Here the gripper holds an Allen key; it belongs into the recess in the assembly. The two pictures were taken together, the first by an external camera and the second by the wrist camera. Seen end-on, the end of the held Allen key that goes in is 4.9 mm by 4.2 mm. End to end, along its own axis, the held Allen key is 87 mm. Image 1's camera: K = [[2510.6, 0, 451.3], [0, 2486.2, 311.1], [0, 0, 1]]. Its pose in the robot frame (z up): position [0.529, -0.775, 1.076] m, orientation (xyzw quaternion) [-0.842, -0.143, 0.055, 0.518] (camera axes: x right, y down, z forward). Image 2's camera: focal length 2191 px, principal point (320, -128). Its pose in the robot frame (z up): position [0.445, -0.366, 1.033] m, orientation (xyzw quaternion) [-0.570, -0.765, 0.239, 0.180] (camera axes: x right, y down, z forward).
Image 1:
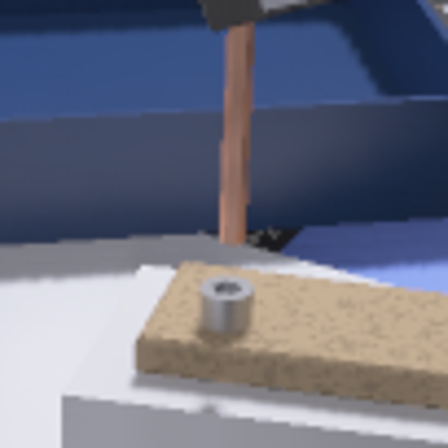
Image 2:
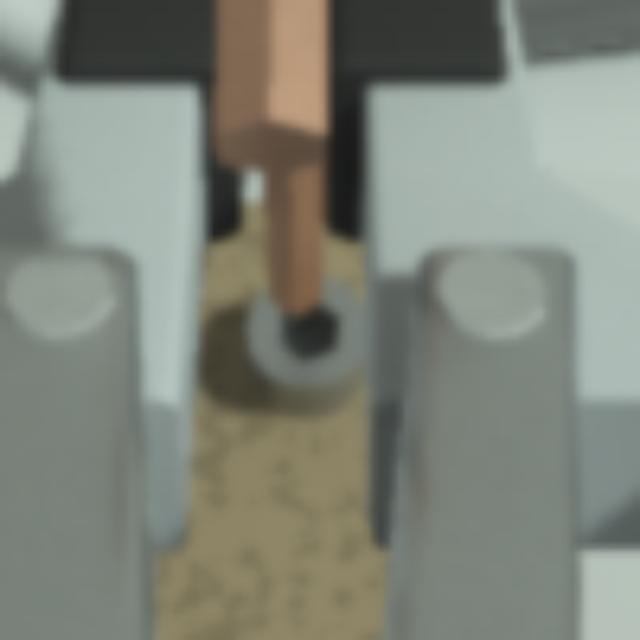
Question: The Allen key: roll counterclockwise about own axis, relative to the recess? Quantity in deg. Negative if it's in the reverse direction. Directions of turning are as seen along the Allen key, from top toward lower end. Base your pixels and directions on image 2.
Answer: 8
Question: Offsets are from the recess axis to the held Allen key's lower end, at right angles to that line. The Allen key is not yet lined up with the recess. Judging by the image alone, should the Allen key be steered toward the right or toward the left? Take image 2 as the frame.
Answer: Toward the right
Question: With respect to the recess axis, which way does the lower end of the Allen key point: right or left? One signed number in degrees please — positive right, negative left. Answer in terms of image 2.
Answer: 0
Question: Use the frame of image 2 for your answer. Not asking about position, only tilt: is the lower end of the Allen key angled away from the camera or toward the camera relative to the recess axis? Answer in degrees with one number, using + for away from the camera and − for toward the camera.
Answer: 1
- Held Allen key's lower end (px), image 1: (232, 240)
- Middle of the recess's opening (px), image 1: (227, 287)
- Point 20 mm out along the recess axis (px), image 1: (228, 190)
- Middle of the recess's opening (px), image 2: (308, 330)
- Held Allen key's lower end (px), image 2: (296, 287)
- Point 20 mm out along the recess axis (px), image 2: (308, 222)
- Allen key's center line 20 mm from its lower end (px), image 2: (293, 176)
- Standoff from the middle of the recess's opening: 10.3 mm
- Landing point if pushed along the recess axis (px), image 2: (296, 340)
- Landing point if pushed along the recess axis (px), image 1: (231, 290)
